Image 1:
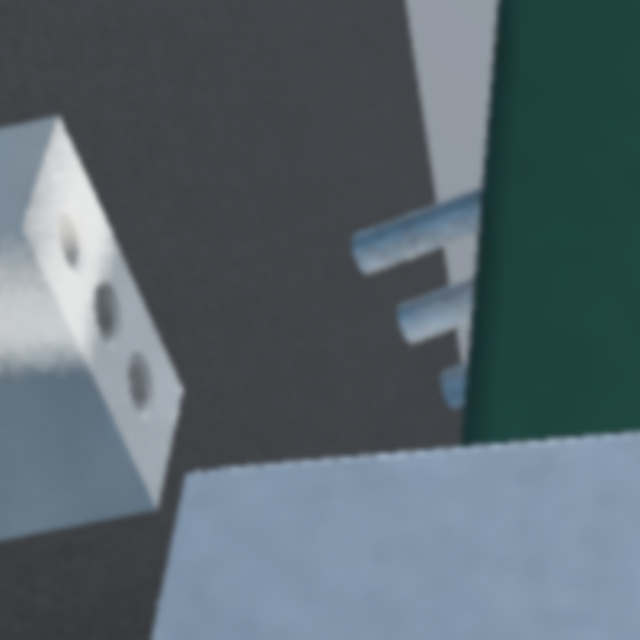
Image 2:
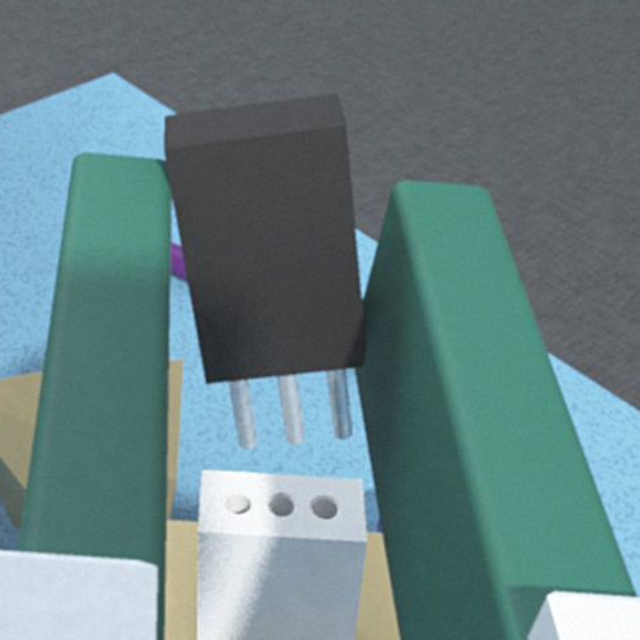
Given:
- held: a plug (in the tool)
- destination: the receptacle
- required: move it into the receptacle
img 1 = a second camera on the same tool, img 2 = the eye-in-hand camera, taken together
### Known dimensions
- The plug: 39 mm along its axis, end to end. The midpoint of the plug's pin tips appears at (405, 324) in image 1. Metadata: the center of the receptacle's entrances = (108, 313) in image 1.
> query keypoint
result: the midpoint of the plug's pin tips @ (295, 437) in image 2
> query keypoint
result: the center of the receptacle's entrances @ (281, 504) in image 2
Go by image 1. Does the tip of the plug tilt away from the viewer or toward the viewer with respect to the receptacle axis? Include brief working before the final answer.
If it were straight, the plug would be seen about 77° from end-on
It's seen about 74° from end-on
Its rear end leans 77 - 74 = 3° toward the viewer, so its tip points away from the viewer
Final answer: Away
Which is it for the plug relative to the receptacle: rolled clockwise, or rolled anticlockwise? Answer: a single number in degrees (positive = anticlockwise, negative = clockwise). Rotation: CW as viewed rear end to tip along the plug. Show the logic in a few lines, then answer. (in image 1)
Across its tip, its midline runs from (352, 241) to (456, 402)
Matched to the receptacle, that would run from (352, 236) to (456, 407)
So it's rolled about 4° anticlockwise
Final answer: 4
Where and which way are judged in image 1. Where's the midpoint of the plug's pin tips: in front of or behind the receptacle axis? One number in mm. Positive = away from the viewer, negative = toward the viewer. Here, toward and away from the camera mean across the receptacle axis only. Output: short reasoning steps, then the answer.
Image 1: tip at (405, 324), receptacle at (108, 313)
Image 2: tip at (295, 437), receptacle at (281, 504)
Let g be the gap along the axis, d the offset away from image 1's camera, and s the offset downward in image 1
s ≈ 3.5 mm
In image 1 it looks 14.0 mm out along the axis: 0.94 g + 0.35 d - 0.01 s = 14.0
In image 2 it looks 1.0 mm across the axis (right is positive): 0.57 d + 0.82 s = 1.0
Solving: g = 16.2 mm, d = -3.3 mm
Final answer: -3.3
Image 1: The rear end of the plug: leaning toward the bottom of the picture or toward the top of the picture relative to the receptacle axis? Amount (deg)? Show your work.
Tip at (405, 324)
10 mm back along its center line: (592, 255)
If it were straight, that would be at (602, 284)
The difference has a component of 30.4 px toward the top of the picture
At about 20.8 px/mm, that's 30.4 / 20.8 = 1.5 mm
Its rear end leans asin(1.5 / 10) = 9° that way, so its tip points toward the bottom of the picture
Final answer: Up, 9°
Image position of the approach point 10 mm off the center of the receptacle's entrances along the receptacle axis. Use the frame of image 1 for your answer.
(292, 275)
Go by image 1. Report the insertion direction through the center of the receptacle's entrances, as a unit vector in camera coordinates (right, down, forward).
[-0.97, 0.22, 0.12]
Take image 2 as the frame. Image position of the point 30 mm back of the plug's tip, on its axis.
(263, 200)
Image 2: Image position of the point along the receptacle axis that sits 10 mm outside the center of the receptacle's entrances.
(285, 444)
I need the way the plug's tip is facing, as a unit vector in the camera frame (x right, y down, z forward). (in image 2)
[0.16, 0.87, 0.47]
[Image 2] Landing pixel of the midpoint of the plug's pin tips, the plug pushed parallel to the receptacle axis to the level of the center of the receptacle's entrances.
(288, 538)
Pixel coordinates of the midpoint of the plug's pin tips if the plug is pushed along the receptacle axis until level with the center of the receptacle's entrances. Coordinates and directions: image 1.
(96, 387)
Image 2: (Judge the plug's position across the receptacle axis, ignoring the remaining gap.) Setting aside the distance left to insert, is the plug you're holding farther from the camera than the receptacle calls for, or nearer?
Nearer
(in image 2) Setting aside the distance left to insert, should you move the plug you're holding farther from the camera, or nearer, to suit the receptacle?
Farther
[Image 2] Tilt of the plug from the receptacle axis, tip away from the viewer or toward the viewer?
Toward
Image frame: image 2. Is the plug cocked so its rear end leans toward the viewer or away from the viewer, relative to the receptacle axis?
Away
